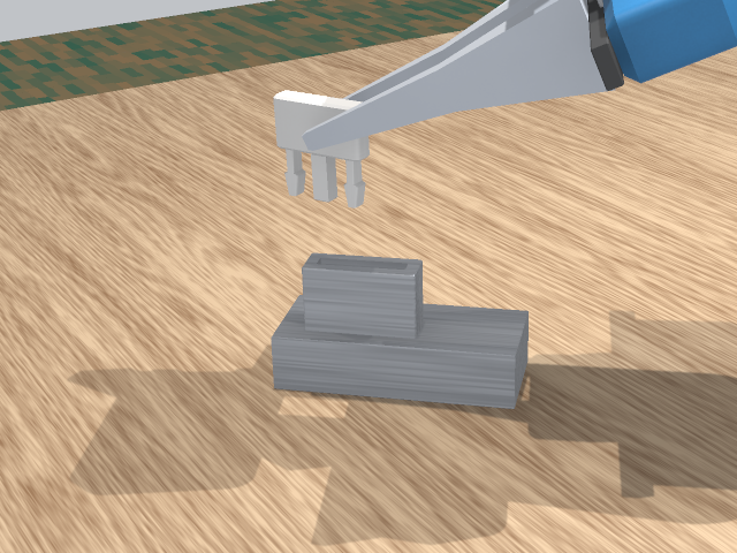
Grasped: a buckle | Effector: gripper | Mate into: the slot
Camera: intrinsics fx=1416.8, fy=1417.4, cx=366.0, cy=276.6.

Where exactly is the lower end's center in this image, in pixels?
x=325, y=199
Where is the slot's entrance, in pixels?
x=362, y=263
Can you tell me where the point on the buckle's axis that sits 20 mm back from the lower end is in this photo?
x=322, y=150
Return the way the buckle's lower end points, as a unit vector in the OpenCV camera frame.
[0.05, 0.91, 0.41]
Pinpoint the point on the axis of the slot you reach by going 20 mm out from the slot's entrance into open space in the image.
x=360, y=216
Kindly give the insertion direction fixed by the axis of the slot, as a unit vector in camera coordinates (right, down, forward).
[0.03, 0.92, 0.40]
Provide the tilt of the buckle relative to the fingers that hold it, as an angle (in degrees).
68°
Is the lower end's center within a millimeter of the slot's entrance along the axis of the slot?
no
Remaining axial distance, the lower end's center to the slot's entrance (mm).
26 mm
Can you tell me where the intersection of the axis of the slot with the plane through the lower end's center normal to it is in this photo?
x=360, y=200
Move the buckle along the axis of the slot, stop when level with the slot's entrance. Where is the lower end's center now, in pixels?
x=328, y=261
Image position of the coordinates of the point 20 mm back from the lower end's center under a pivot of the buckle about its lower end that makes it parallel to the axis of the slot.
x=323, y=150
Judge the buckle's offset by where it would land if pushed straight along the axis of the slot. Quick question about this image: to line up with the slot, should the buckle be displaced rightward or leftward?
It should be displaced rightward.
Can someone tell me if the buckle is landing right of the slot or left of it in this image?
It's landing left of it.
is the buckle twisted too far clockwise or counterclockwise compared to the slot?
clockwise
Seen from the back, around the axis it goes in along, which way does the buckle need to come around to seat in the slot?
Counterclockwise
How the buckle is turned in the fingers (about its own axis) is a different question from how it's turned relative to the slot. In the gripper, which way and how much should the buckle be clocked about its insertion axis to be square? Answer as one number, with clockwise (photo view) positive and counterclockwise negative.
-27°
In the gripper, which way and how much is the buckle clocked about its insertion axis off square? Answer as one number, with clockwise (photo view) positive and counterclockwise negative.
27°
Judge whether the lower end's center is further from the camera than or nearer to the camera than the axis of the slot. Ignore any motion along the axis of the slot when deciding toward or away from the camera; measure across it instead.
further
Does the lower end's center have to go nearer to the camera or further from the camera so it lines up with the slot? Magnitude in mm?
nearer, 4 mm
